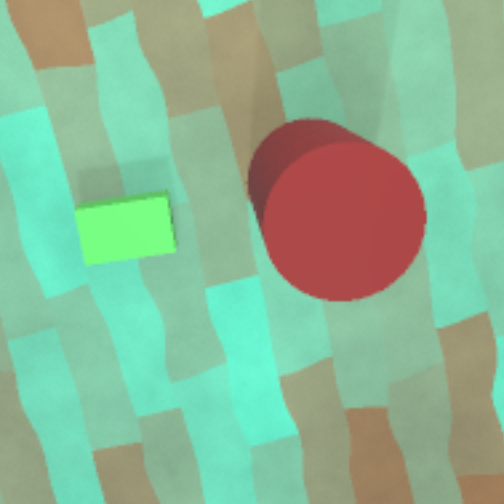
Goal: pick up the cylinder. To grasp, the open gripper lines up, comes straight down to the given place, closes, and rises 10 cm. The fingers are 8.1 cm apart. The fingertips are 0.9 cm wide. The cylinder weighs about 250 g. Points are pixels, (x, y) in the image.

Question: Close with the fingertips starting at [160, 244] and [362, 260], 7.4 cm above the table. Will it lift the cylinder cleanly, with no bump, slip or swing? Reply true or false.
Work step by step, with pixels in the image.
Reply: Way in: a finger hits the cylinder at [375, 289].
Answer: false
